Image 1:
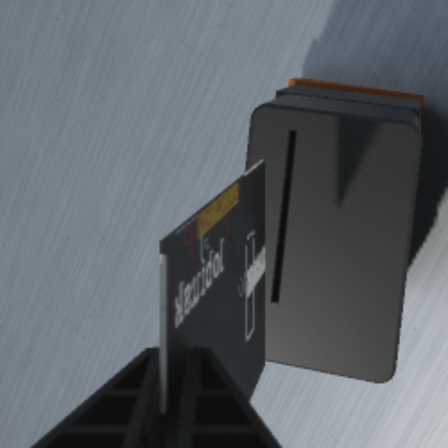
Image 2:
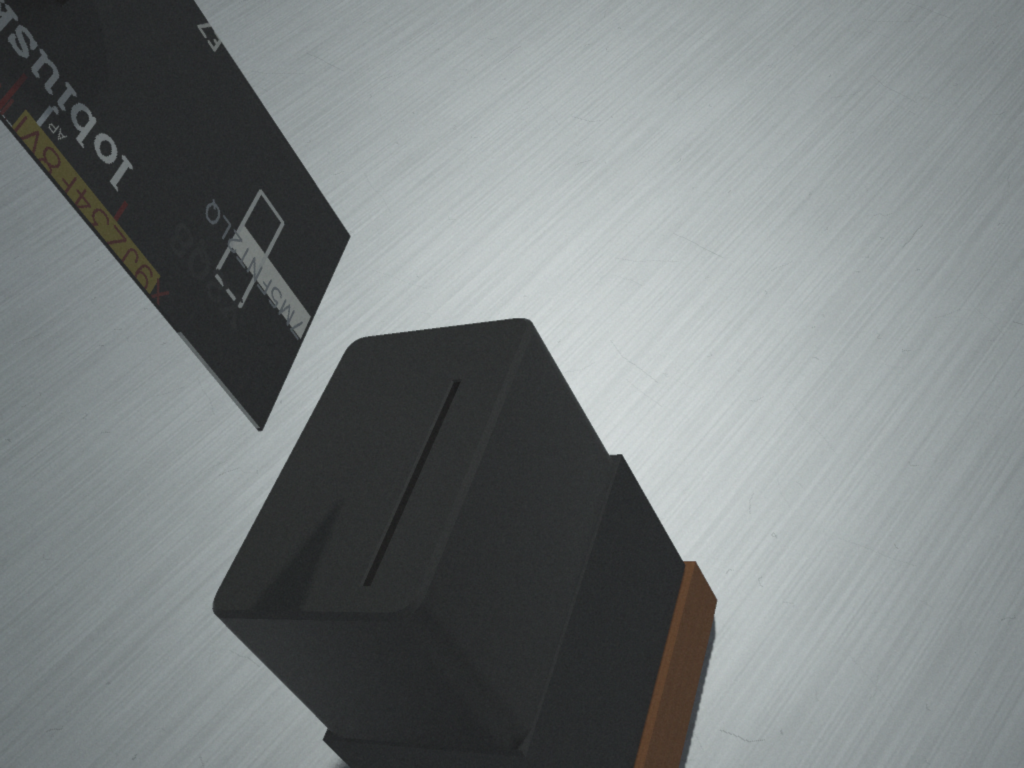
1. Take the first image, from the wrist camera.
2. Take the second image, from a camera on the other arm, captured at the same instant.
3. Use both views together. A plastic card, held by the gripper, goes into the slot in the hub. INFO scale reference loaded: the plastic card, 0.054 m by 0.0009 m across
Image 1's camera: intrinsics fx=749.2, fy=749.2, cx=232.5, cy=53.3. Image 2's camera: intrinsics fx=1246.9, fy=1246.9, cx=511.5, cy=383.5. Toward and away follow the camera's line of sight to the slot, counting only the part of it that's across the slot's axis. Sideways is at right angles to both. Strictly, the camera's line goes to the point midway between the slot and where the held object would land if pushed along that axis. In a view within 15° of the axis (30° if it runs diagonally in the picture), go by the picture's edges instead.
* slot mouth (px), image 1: (283, 216)
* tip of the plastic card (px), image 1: (264, 261)
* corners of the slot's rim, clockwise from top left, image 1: (290, 132), (295, 132), (277, 300), (271, 299)
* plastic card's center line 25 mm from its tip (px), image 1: (244, 291)
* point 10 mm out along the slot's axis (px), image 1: (278, 223)
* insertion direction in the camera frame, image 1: [0.22, -0.01, 0.98]
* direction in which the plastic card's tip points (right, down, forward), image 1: [0.22, -0.01, 0.98]
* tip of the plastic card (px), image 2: (308, 327)
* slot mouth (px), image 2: (413, 476)
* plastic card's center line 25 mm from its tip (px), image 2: (236, 228)
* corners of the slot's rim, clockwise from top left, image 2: (452, 382), (459, 382), (370, 582), (362, 582)
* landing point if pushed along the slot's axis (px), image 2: (411, 467)
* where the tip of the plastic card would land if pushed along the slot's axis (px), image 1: (287, 224)
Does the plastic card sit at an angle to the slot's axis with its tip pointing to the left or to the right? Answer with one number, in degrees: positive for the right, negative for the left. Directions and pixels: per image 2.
0
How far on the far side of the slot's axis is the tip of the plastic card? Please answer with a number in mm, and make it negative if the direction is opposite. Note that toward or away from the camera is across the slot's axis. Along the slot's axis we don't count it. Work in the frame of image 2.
+2.7
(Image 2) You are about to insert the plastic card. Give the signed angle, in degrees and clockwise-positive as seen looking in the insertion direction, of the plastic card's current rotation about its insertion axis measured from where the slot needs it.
-6°
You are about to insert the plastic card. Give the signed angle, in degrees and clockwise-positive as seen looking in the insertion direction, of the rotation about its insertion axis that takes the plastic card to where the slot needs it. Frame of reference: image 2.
+6°
